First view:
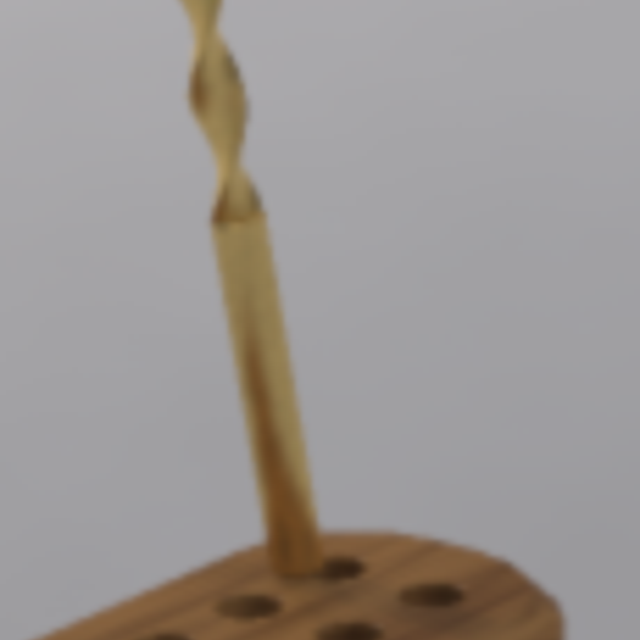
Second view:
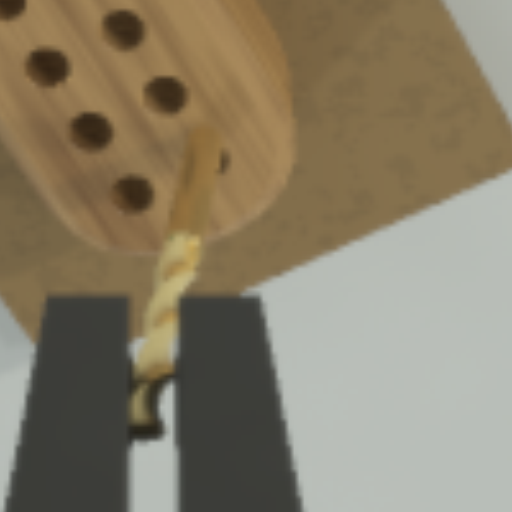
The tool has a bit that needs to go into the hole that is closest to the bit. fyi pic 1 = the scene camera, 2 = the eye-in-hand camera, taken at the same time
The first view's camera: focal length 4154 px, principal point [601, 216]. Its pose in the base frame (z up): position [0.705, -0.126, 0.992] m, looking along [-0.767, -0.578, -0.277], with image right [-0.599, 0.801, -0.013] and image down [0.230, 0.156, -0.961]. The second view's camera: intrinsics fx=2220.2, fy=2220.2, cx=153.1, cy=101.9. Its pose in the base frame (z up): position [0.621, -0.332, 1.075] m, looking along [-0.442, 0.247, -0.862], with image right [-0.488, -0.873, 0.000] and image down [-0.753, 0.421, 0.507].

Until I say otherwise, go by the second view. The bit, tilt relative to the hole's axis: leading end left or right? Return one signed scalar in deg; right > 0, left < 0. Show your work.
Leading end at [205, 141]
50 mm back along its center line: [148, 405]
If it were straight, that would be at [219, 501]
The difference has a component of 66.0 px left
At about 13.92 px/mm, that's 66.0 / 13.92 = 4.7 mm
Its rear end leans asin(4.7 / 50) = 5° that way, so its leading end points right
=> +5

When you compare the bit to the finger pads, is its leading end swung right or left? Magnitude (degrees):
6° right

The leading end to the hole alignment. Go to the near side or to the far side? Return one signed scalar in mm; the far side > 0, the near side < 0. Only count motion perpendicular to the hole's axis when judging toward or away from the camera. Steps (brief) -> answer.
The second view: leading end at [205, 141], hole at [205, 160]
The first view: leading end at [298, 567], hole at [333, 567]
Let g be the gap along the axis, d the offset away from the second view's camera, and s the offset to the right in the second view
s ≈ 0.0 mm
In the second view it looks -1.7 mm out along the axis: 0.53 g + 0.85 d = -1.7
In the first view it looks 0.1 mm out along the axis: 0.93 g + 0.13 d + 0.33 s = 0.1
Solving: g = 0.4 mm, d = -2.3 mm
=> +2.3

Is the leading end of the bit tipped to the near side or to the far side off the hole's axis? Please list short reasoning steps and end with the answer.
Leading end at [205, 141]
50 mm back along its center line: [148, 405]
If it were straight, that would be at [219, 501]
The difference has a component of 89.8 px to the near side
At about 10.89 px/mm, that's 89.8 / 10.89 = 8.2 mm
Its rear end leans asin(8.2 / 50) = 9° that way, so its leading end points to the far side
=> Far side
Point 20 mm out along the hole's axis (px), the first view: [322, 256]
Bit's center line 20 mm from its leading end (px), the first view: [248, 277]
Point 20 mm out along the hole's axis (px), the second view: [210, 285]
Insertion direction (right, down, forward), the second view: [0.00, -0.51, 0.86]
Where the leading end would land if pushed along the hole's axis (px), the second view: [205, 139]
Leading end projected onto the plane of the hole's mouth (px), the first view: [298, 574]

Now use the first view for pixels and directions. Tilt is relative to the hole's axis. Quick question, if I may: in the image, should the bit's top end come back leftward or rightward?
It should come back 7° rightward.

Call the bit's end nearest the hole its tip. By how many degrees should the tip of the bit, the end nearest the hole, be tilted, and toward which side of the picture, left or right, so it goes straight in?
7° to the left
